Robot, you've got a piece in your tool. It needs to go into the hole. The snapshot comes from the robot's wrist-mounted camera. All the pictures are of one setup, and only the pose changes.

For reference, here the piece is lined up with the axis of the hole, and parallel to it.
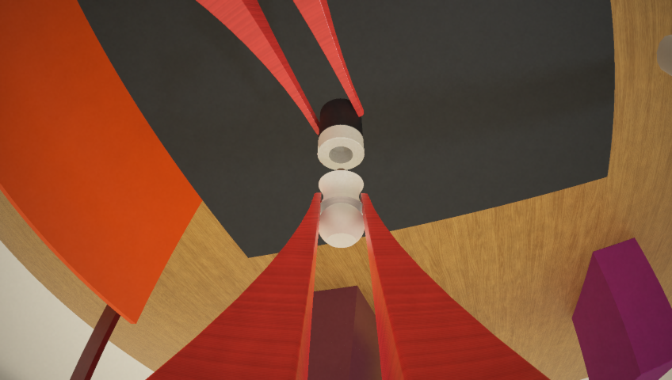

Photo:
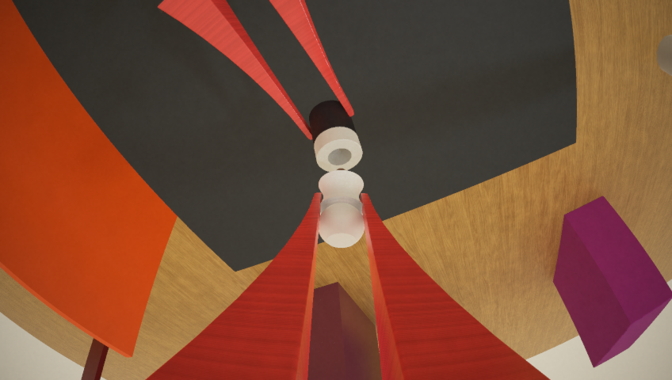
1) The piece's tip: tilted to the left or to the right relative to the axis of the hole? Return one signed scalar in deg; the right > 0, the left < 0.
10.1
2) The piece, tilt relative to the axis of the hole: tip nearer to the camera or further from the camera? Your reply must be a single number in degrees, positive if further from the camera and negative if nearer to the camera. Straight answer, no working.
2.2
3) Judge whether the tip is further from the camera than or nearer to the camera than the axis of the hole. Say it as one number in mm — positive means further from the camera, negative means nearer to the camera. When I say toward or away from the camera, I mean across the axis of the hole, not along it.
-1.1

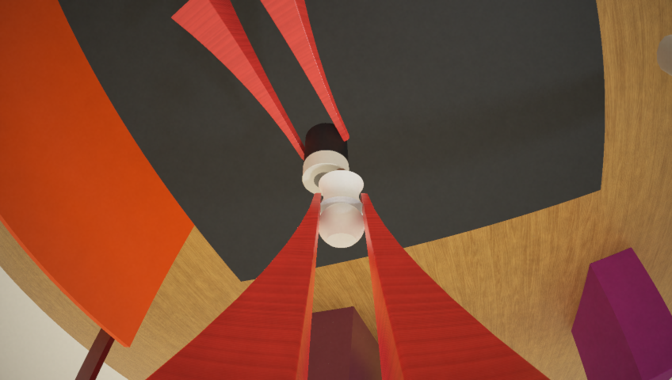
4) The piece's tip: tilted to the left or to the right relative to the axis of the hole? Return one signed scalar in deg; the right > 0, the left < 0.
1.4
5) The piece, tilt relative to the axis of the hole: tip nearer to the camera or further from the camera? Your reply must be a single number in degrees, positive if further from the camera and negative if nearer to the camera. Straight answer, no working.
-3.6
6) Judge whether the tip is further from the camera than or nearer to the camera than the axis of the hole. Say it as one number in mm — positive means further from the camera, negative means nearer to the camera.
-7.7

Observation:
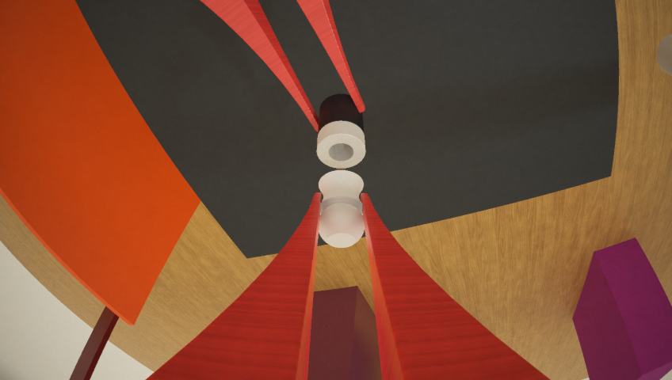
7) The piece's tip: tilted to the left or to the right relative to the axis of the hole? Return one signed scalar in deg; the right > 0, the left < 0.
0.0
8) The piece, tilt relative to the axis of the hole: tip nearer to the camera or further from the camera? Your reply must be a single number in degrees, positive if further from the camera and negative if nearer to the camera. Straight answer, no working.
0.0
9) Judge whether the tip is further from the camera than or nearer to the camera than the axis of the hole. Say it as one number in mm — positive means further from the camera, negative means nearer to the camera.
6.2

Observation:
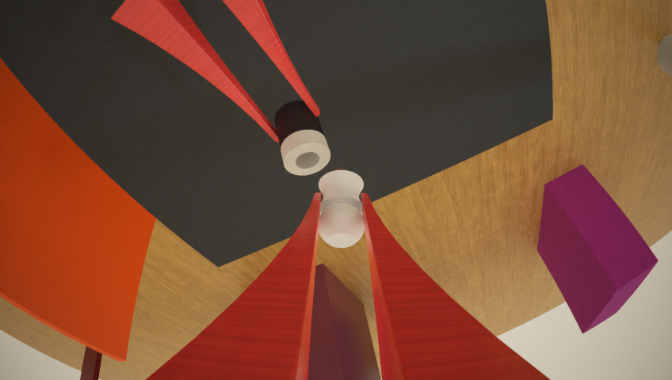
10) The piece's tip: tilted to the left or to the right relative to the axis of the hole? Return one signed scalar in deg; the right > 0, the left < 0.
14.4
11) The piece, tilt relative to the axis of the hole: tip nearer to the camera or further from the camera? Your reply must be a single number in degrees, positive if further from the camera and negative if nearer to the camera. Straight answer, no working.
6.8
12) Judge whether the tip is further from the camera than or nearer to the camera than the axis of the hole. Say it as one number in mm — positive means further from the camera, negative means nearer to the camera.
3.3

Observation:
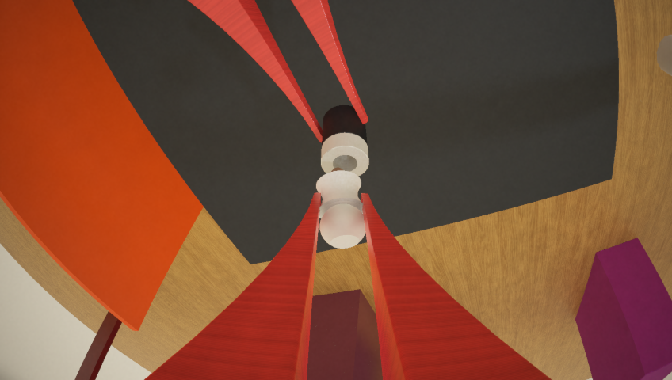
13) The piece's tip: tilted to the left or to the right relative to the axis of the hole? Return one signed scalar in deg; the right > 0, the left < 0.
-4.7
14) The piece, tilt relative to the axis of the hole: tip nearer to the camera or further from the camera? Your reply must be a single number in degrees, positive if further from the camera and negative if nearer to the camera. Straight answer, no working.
-3.2
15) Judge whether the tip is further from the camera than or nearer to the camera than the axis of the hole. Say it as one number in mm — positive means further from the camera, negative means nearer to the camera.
-0.3

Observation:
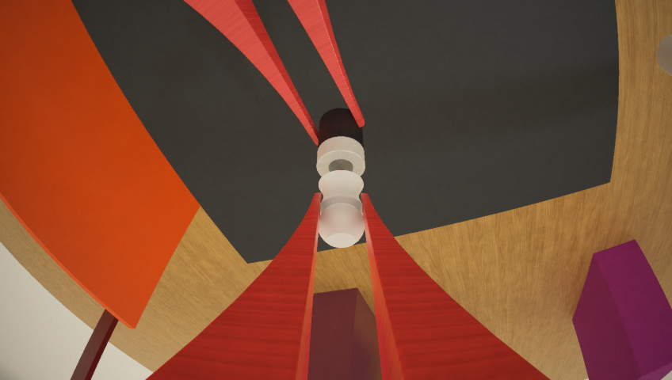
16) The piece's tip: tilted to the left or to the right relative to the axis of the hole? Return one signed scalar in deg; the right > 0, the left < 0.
0.0
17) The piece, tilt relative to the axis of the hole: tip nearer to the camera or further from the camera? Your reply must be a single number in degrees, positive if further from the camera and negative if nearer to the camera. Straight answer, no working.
0.1
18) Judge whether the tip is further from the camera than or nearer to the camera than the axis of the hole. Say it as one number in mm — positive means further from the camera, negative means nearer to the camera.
0.0

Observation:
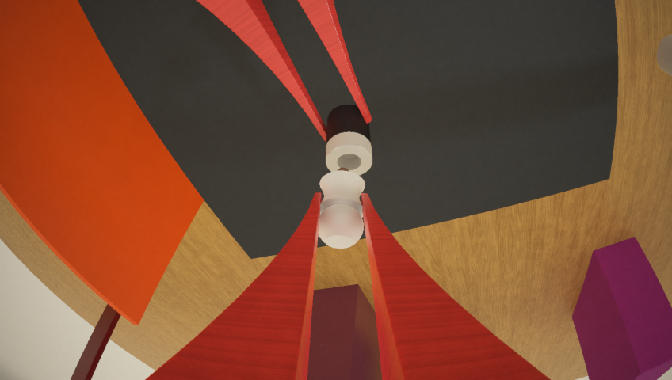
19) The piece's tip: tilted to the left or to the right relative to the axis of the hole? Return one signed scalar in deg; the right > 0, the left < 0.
2.7
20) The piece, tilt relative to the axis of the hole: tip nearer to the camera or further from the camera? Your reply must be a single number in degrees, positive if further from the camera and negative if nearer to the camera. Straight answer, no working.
-2.2
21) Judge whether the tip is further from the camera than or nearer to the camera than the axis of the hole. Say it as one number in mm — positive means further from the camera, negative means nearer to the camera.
-3.1
